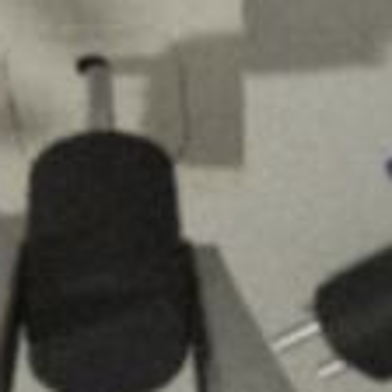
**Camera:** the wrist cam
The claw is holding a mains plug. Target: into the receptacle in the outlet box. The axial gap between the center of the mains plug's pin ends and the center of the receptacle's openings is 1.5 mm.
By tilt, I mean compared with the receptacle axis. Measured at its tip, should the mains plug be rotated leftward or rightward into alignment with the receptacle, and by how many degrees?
Rightward, 2°
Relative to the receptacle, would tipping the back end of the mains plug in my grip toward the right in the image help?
No
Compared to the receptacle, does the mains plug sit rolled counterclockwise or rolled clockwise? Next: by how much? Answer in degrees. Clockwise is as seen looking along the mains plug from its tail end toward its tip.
Clockwise, 6 degrees
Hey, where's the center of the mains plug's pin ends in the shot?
(98, 114)
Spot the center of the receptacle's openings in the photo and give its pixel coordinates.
(98, 107)
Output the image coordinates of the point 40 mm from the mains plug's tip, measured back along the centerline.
(107, 328)
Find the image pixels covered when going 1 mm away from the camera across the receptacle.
4.2
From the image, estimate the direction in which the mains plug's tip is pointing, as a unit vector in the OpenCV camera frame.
[-0.05, -0.67, 0.74]
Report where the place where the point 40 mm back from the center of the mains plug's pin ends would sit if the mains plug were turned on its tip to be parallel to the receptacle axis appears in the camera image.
(96, 327)
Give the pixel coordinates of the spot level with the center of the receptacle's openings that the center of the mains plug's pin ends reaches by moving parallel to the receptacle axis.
(98, 107)
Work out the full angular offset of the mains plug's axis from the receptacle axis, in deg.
2 degrees
